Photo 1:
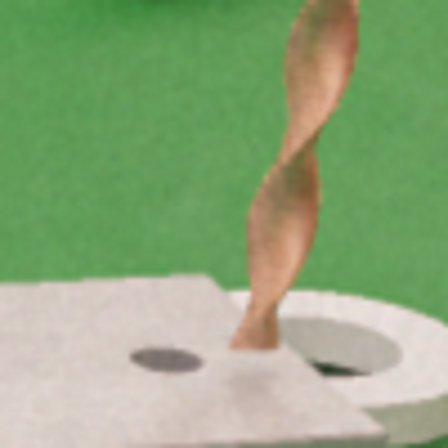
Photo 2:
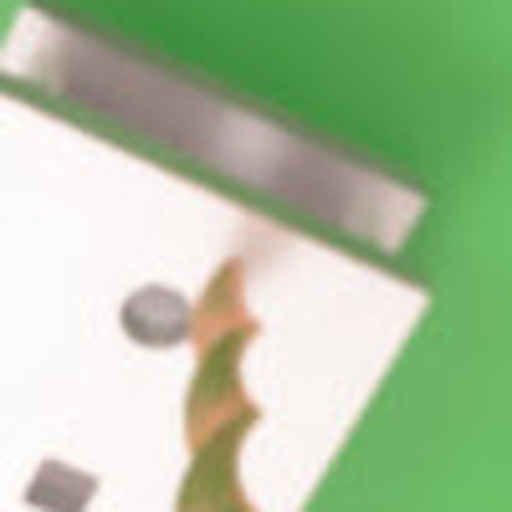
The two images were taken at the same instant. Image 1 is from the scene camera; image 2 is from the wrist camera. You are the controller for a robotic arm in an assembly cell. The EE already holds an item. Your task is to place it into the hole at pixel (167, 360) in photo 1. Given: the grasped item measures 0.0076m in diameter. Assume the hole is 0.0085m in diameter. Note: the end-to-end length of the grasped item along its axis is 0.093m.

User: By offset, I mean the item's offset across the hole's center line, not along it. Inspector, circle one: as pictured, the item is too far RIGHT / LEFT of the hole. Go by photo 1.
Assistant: Right

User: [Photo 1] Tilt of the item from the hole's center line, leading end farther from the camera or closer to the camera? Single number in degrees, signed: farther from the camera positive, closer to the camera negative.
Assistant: -3

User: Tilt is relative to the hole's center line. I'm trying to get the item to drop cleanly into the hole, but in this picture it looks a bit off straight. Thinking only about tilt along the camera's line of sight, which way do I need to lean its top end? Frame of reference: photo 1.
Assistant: Toward the camera

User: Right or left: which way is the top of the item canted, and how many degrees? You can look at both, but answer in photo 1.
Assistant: Right, 6 degrees

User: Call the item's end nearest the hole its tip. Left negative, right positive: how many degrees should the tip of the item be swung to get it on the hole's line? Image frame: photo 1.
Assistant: 6°

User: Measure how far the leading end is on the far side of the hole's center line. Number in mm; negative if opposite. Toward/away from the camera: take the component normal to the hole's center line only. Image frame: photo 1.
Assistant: -1

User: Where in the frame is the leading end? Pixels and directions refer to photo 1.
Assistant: (254,346)

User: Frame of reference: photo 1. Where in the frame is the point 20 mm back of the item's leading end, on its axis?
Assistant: (294,171)

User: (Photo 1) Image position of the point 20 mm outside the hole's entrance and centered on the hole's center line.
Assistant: (185,186)

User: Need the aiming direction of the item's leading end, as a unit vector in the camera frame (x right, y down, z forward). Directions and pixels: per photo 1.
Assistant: [-0.17, 0.89, 0.43]

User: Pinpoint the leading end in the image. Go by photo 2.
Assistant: (229,289)

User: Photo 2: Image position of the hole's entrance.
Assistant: (157,317)

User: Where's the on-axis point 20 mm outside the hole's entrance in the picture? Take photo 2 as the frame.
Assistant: (135,420)

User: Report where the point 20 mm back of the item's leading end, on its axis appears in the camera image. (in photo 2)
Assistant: (225,370)

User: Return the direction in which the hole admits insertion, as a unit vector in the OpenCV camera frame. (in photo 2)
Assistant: [-0.02, -0.37, 0.93]

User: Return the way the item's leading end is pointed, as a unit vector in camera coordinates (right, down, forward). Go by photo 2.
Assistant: [-0.07, -0.27, 0.96]

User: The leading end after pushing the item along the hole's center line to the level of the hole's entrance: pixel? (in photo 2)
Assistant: (231,276)

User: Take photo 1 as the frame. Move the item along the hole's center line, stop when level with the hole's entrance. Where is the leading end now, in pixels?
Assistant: (251,371)

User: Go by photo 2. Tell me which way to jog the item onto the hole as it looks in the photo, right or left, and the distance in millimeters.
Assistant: Left, 7 millimeters
